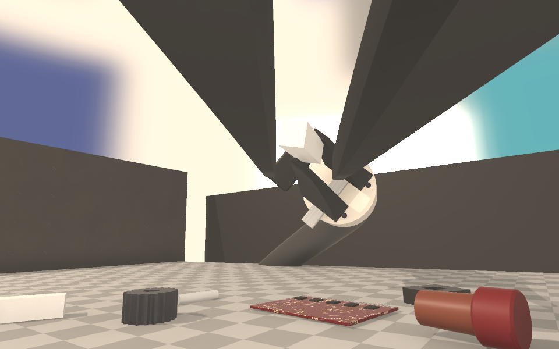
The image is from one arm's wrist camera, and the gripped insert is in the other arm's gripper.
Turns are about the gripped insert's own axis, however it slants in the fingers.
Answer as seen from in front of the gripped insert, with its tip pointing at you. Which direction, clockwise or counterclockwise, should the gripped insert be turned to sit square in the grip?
clockwise
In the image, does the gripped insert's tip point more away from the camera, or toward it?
toward
